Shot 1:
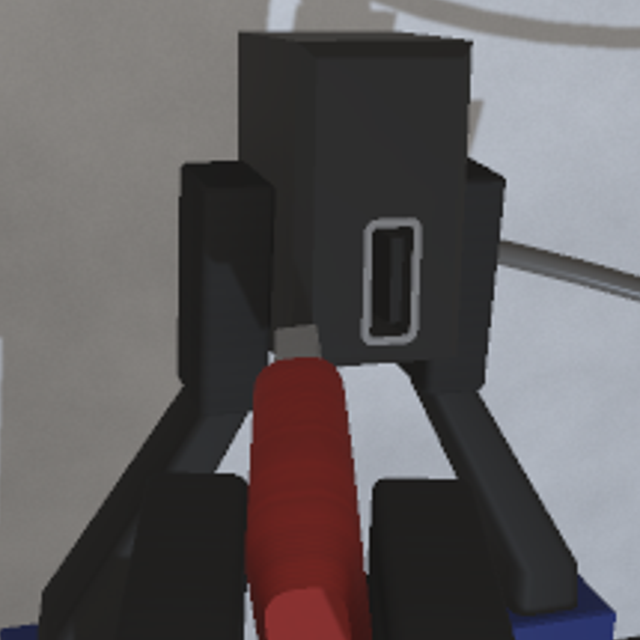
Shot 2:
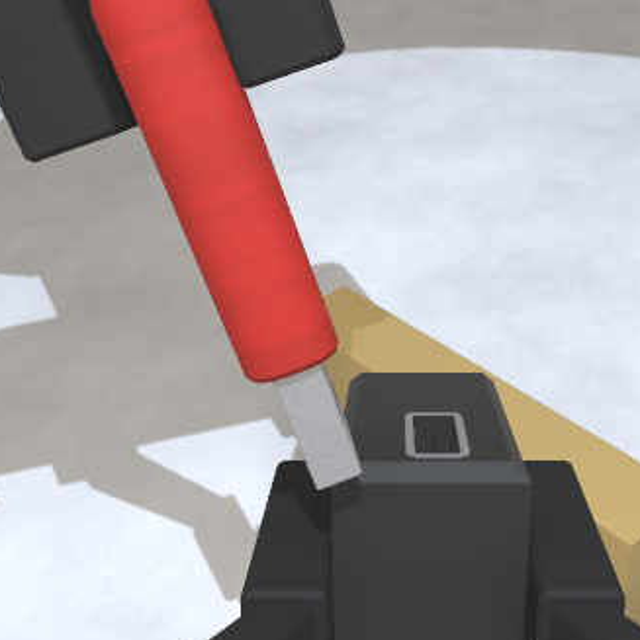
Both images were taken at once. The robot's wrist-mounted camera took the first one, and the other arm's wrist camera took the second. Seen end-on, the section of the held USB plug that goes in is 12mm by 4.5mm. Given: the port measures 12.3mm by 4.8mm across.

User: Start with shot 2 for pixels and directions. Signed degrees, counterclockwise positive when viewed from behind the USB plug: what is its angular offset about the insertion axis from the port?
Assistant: +9
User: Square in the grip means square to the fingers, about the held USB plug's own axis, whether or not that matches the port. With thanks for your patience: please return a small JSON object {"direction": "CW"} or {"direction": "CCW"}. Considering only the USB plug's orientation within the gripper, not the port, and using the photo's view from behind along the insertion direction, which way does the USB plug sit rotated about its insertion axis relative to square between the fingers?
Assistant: {"direction": "CCW"}
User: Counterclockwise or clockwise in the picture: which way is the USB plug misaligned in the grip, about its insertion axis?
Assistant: counterclockwise
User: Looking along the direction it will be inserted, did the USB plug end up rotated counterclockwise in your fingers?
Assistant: Yes
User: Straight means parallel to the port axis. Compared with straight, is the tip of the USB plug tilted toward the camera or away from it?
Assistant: The tip is tilted 6° away from the camera.
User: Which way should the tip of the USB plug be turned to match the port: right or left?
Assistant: Left
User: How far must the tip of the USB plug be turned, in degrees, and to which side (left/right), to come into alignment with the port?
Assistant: 18 degrees, left
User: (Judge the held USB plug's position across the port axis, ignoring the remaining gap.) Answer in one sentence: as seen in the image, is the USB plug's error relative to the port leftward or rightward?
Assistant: Its error is leftward.
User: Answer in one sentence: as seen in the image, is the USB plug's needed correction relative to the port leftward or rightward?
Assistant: Its needed correction is rightward.
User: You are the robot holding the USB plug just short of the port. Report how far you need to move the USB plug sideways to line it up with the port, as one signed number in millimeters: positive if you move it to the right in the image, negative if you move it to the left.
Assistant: +10.6 mm
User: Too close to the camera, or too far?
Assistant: Too close.
